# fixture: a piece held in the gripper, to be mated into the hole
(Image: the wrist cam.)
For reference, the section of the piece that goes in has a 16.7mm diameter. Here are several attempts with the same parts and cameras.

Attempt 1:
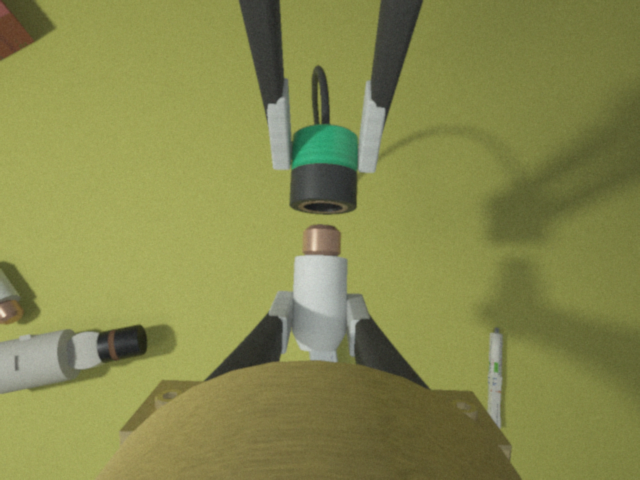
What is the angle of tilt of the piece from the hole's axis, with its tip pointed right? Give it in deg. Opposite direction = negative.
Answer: 0

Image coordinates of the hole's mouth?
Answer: (323, 207)

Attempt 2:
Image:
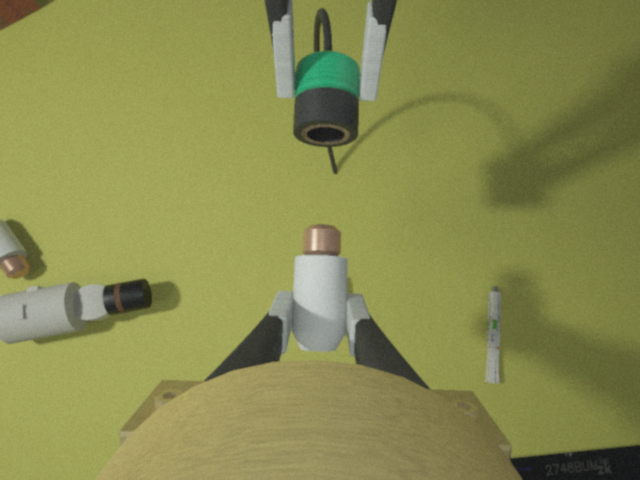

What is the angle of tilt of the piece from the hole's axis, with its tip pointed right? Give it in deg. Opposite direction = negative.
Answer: 0

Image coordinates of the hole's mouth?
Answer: (325, 135)

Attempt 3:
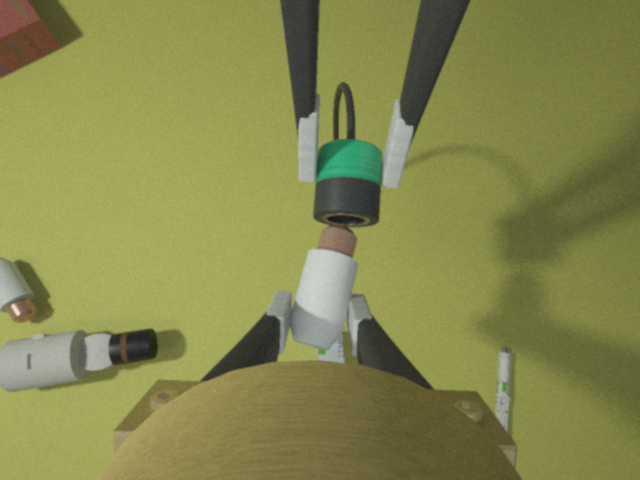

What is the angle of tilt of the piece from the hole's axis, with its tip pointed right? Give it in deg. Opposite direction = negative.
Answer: 10

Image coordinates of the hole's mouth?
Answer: (345, 220)

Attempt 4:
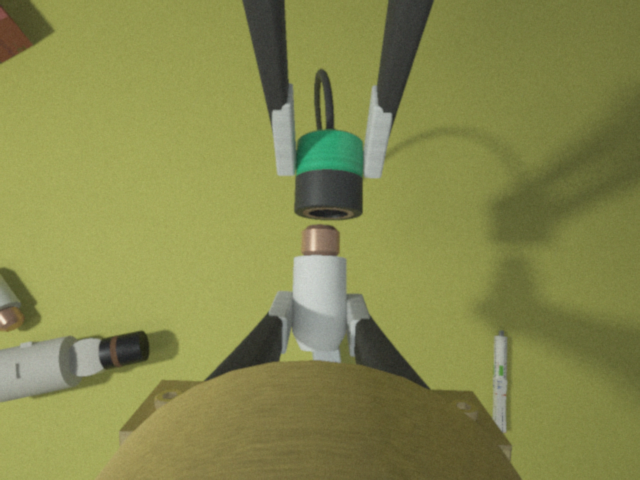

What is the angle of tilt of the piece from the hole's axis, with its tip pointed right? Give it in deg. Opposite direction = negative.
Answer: -1

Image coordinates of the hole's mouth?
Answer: (328, 213)

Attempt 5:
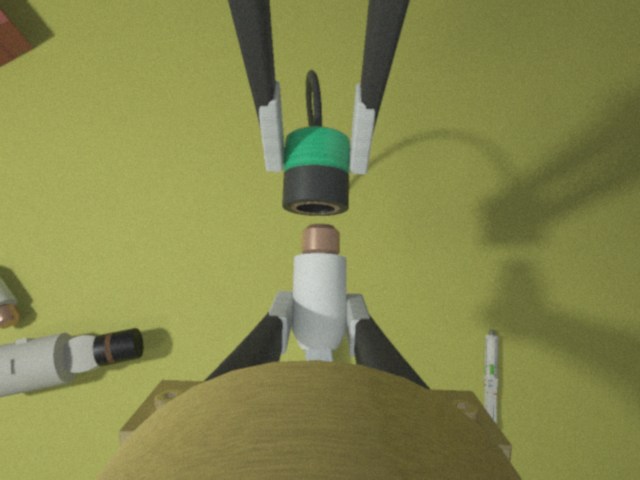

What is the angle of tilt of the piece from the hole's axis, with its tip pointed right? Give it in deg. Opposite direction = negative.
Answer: -1

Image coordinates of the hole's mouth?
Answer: (315, 208)

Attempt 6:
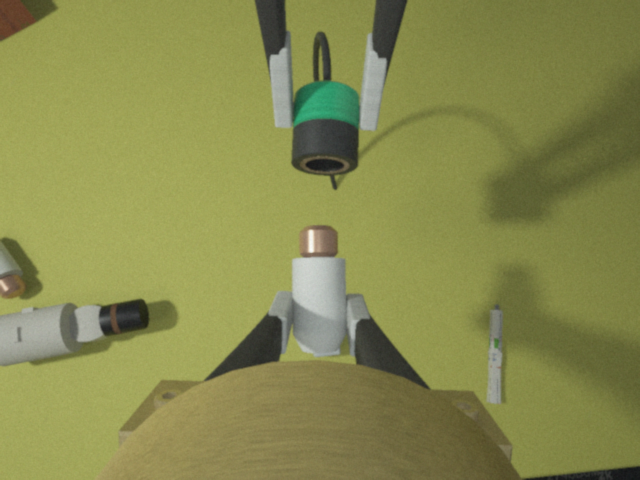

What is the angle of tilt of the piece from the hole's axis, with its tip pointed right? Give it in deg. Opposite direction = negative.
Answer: -3

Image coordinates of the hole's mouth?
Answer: (324, 165)

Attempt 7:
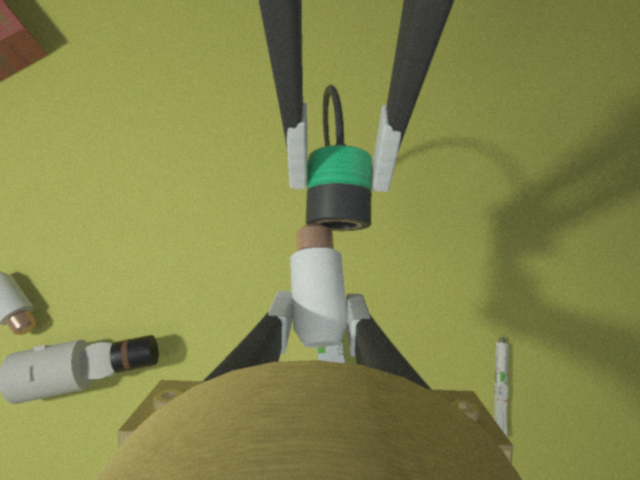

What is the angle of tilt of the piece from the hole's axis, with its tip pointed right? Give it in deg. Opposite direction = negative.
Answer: -6

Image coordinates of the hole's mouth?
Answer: (338, 225)
